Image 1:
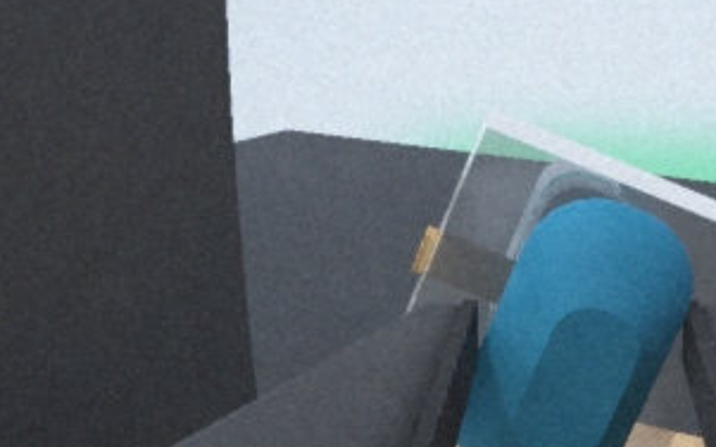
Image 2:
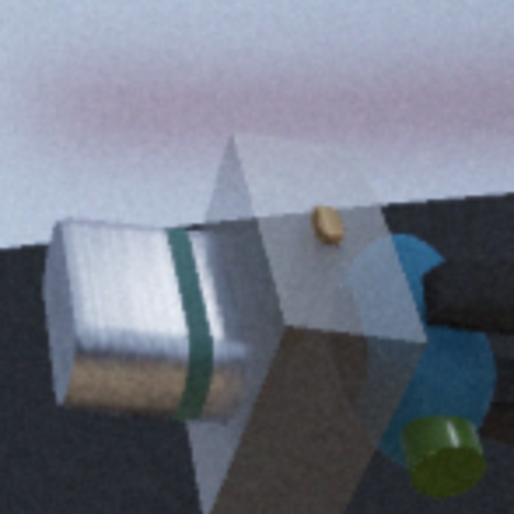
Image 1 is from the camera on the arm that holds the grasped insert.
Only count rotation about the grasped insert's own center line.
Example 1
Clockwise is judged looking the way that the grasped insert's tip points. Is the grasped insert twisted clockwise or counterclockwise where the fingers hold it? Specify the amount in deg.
Clockwise, 23°

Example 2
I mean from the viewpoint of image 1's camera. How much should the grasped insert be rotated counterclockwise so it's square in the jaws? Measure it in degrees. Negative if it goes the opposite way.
+23

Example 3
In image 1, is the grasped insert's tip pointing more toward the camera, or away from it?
Away

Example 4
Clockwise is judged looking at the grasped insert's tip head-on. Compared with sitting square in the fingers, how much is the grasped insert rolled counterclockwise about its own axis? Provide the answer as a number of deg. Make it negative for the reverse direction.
+23
